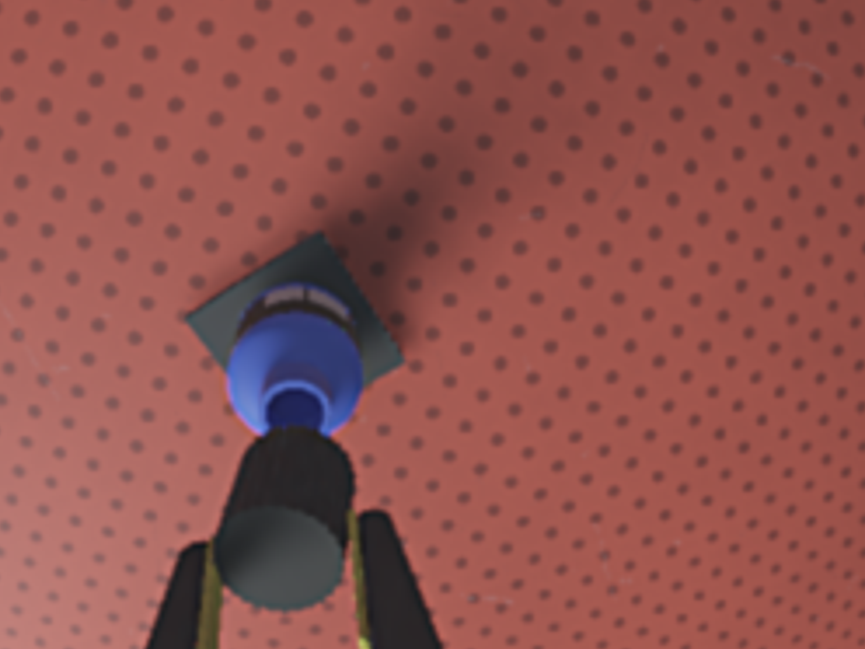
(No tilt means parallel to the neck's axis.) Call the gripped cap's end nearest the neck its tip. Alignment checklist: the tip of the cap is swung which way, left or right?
right

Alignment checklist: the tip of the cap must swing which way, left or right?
left

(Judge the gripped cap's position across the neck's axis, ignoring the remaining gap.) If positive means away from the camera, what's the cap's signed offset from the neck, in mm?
+3.2 mm

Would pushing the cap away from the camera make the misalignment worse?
Yes

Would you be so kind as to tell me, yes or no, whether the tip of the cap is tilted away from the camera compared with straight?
No

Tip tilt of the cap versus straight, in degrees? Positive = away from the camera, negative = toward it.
-4°

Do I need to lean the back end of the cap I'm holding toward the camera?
Yes.
